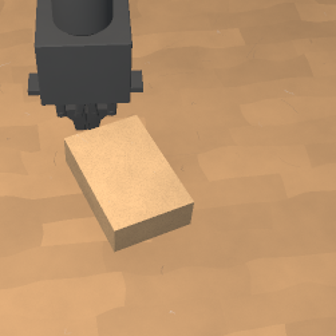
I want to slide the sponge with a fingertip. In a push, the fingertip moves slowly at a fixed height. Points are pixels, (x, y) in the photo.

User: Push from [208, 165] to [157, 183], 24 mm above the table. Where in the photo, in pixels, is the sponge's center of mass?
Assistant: [125, 180]

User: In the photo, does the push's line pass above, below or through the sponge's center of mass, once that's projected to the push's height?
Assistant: Below it

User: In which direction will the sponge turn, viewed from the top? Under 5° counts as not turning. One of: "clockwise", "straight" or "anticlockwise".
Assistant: clockwise
